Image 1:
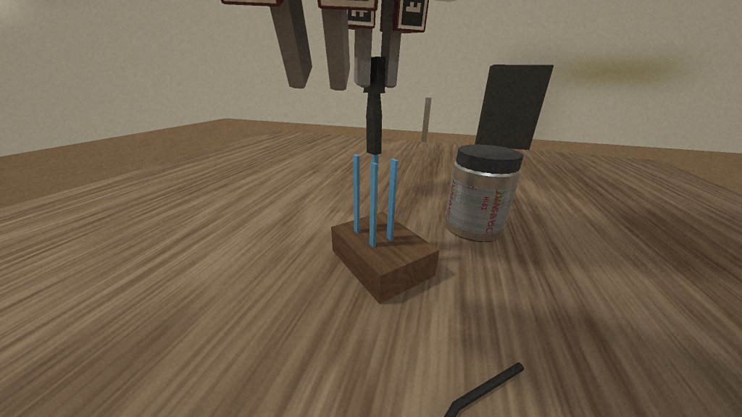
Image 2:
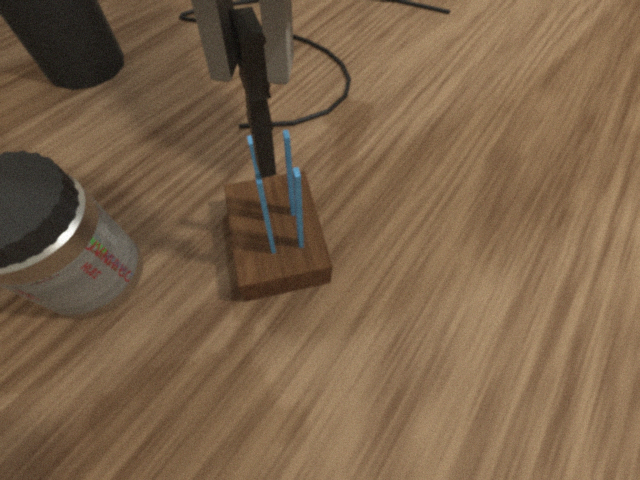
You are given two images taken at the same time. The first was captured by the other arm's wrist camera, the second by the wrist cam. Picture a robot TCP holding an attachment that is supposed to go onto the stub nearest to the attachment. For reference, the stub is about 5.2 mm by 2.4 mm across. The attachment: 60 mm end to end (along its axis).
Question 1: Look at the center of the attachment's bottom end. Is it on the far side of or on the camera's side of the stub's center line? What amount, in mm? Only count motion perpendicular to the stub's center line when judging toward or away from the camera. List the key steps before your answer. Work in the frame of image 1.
Image 1: lower end at (373, 153), stub at (375, 152)
Image 2: lower end at (266, 168), stub at (258, 178)
Let g be the gap along the axis, d the offset away from image 1's camera, and s the offset to the right in image 1
s ≈ -1.1 mm
In image 1 it looks -0.7 mm out along the axis: 0.97 g + 0.25 d = -0.7
In image 2 it looks 3.4 mm out along the axis: 0.64 g - 0.63 d + 0.44 s = 3.4
Solving: g = 0.7 mm, d = -5.5 mm
So: Camera's side, 5.5 mm
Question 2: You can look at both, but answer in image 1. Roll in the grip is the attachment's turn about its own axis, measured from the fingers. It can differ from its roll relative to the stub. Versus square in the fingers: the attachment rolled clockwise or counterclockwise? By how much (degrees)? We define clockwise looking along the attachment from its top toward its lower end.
Counterclockwise, 23°
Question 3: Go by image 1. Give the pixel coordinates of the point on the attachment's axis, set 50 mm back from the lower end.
(374, 74)
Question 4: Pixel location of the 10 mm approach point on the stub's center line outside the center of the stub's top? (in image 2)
(255, 162)
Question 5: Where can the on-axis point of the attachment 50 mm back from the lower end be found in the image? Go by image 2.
(250, 54)
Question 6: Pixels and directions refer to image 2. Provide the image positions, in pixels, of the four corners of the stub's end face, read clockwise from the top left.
(254, 174), (260, 173), (262, 183), (256, 184)
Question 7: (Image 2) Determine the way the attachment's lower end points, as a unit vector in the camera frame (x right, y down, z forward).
[-0.04, 0.49, 0.87]
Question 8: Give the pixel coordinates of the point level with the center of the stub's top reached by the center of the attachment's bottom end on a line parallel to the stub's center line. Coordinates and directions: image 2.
(266, 170)
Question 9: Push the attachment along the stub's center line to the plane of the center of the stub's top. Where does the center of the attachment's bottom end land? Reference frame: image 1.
(373, 154)
